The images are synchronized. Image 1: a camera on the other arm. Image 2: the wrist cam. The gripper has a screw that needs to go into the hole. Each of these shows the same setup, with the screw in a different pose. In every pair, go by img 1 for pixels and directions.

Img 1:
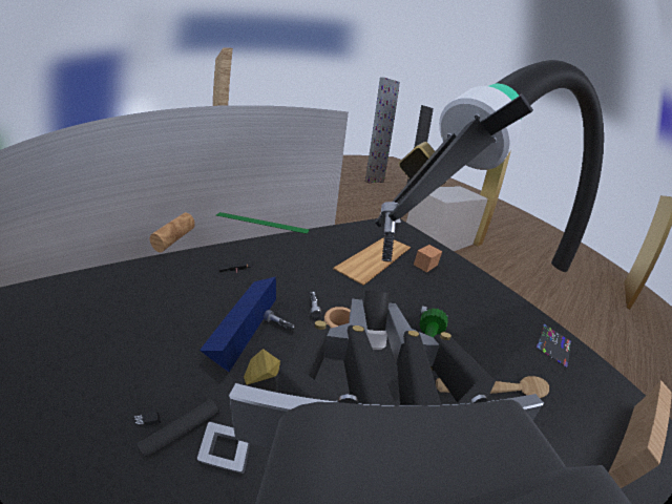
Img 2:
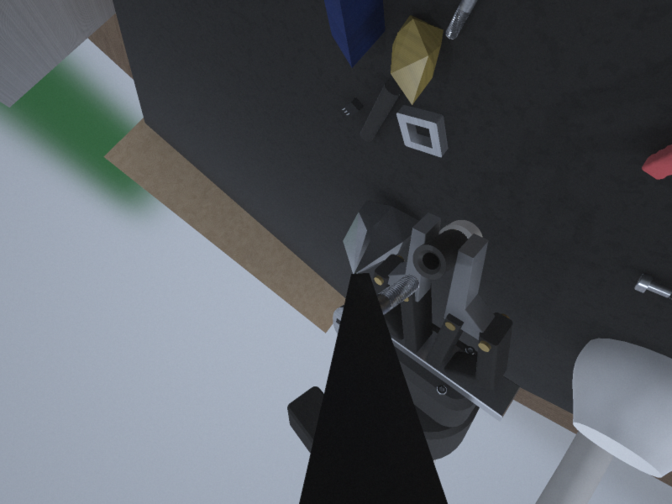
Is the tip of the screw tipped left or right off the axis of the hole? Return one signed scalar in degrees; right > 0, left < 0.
0.0
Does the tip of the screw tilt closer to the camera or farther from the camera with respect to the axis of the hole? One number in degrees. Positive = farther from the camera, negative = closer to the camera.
0.0
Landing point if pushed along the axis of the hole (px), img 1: (383, 292)

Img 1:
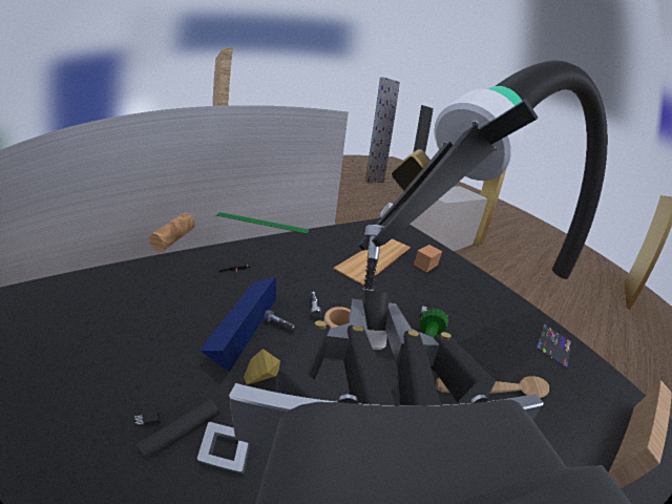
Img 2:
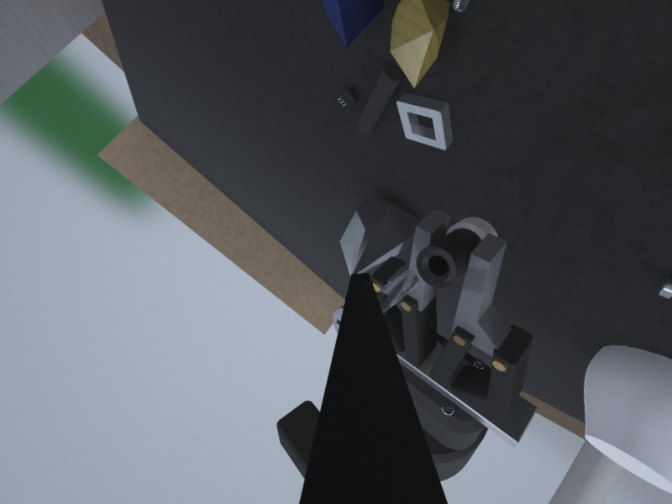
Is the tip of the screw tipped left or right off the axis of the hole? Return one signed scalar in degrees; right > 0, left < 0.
-2.0
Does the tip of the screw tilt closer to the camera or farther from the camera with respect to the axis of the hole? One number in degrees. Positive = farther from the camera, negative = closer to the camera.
+2.3
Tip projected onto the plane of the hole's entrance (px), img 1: (367, 290)

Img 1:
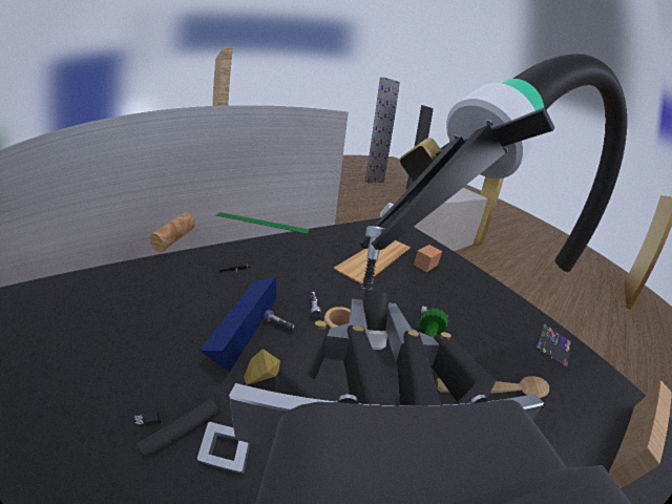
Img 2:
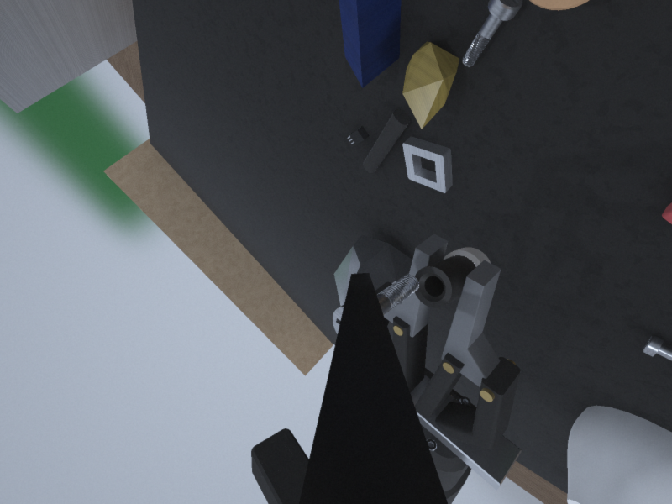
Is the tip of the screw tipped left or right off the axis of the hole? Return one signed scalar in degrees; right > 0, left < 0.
-4.3
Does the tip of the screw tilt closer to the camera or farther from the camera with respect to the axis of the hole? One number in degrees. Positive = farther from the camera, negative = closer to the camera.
+8.0
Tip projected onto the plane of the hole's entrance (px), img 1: (366, 290)

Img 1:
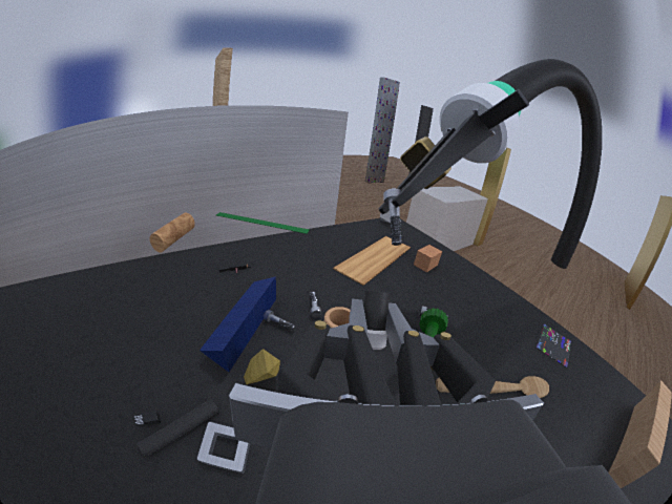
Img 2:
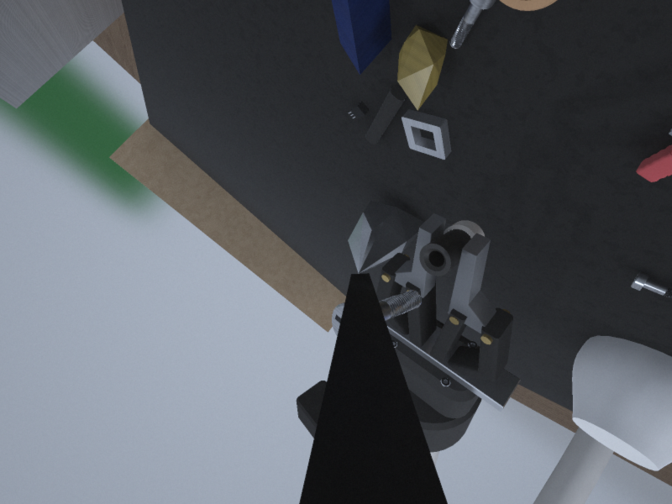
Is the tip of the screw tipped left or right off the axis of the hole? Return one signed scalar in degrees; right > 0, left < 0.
+7.8
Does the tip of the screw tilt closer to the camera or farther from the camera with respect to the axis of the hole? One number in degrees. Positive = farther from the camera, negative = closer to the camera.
-7.8
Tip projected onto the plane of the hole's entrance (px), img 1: (391, 293)

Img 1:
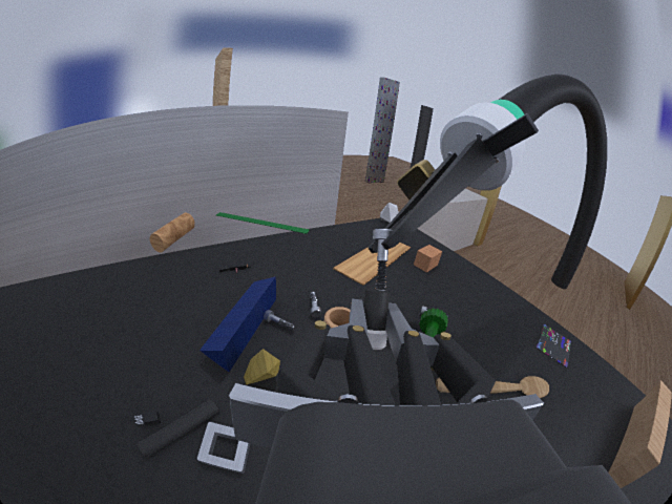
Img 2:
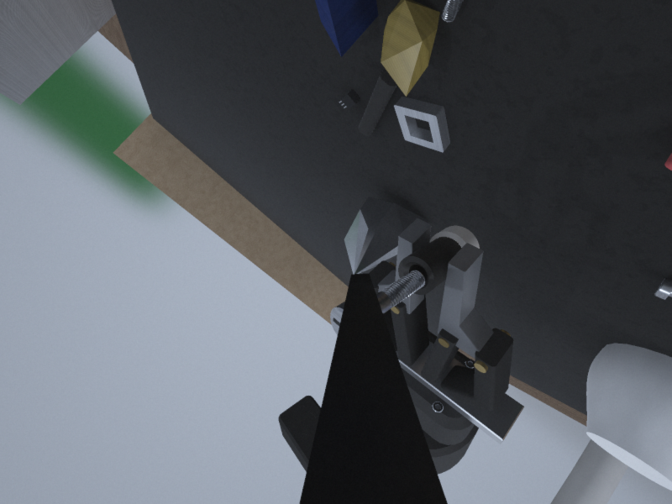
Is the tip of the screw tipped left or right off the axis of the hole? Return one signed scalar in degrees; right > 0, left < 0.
+3.0
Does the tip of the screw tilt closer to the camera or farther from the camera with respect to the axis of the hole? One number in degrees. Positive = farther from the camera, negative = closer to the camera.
+5.4
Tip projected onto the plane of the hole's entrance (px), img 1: (380, 292)
